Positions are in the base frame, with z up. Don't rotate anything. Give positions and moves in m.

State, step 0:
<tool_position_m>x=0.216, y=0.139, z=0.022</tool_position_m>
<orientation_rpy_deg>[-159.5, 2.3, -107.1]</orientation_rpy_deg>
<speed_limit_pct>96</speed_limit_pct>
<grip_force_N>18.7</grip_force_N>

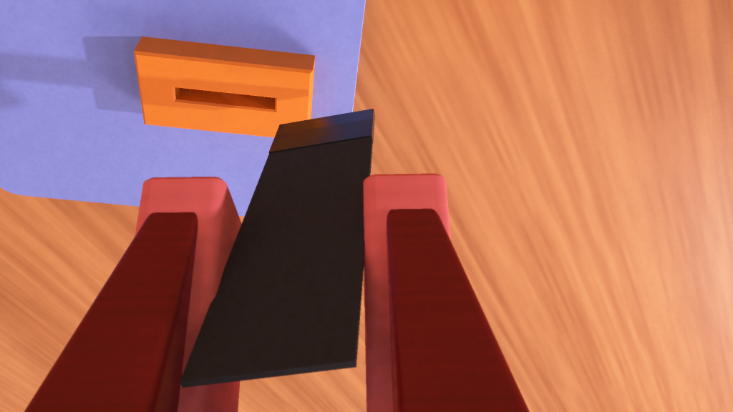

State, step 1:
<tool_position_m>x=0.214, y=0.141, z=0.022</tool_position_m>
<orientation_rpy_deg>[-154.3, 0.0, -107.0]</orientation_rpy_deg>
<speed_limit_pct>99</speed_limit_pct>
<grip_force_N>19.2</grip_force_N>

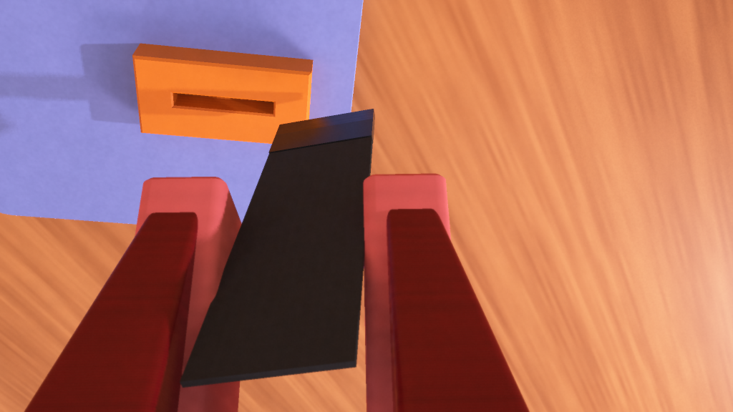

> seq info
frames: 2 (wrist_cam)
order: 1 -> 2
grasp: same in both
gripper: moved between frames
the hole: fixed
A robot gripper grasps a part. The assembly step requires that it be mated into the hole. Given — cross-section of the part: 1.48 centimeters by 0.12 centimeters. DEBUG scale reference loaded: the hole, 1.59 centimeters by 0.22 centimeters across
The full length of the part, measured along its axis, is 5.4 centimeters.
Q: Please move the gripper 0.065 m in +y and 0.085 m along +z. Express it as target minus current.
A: x=0.000, y=0.065, z=0.085
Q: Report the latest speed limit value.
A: 99%
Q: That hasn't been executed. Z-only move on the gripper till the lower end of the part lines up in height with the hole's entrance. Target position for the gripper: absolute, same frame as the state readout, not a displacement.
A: x=0.214, y=0.141, z=0.017
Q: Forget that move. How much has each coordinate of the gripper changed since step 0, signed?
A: x=-0.002, y=0.002, z=0.000
